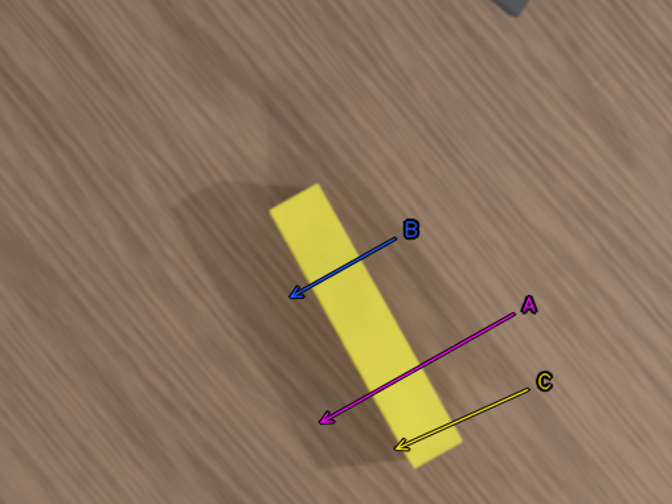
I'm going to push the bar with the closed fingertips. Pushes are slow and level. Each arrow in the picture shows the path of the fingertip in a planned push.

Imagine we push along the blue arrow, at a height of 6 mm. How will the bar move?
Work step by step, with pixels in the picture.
The push goes from [394, 238] to [291, 297].
In the picture, it goes mostly left.
The center of mass is at [363, 324].
The push's line passes above the center of mass.
Pushing left, above the center of mass, turns it counterclockwise.
Answer: It slides, and turns counterclockwise by about 35° (seen from above).
